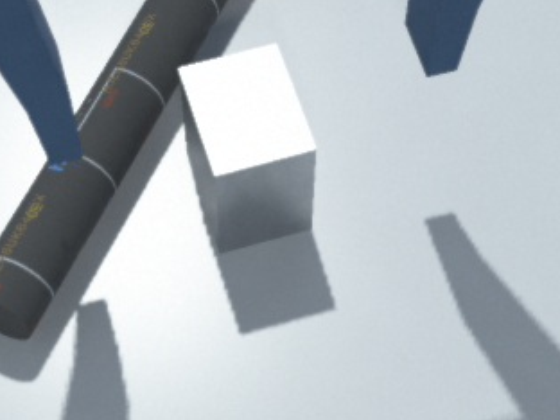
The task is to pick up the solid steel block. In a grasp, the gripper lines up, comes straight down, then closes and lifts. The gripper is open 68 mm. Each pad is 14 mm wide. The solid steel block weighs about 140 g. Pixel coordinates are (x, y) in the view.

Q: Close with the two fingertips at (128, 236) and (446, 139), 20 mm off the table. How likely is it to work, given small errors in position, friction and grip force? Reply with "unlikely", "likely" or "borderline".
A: likely
